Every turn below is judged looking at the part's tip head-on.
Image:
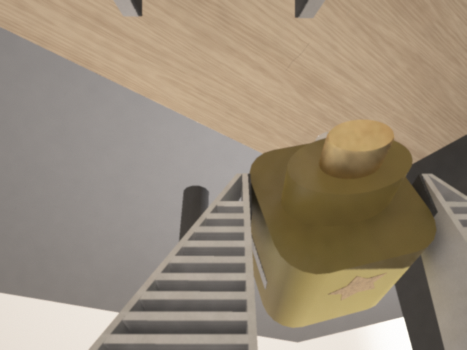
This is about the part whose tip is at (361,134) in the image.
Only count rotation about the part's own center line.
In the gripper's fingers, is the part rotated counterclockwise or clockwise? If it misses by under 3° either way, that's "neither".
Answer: Counterclockwise
